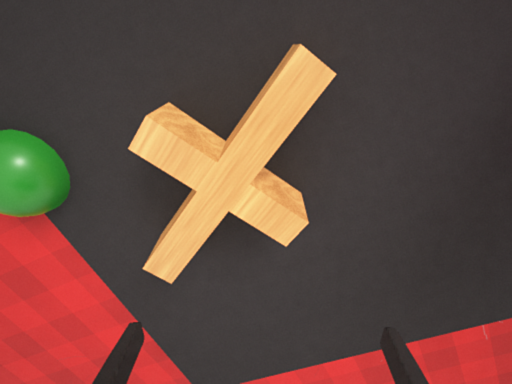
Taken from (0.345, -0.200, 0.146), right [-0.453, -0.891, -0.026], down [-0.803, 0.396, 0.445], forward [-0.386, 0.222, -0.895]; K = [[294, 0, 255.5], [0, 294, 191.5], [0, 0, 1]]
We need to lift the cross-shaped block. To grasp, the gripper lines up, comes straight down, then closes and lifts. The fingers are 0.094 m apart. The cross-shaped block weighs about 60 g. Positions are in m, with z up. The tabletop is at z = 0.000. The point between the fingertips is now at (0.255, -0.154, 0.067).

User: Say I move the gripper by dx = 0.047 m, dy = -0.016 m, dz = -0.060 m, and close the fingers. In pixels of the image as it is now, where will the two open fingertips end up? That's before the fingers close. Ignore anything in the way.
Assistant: (157, 160) and (344, 161)

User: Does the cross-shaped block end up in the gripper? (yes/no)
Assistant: yes

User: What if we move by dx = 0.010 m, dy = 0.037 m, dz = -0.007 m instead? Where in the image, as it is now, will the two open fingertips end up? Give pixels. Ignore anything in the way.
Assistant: (66, 326) and (284, 331)

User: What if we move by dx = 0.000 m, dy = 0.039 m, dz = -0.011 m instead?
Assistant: (82, 335) and (287, 339)

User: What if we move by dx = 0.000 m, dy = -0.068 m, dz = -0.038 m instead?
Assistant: (292, 215) and (499, 218)
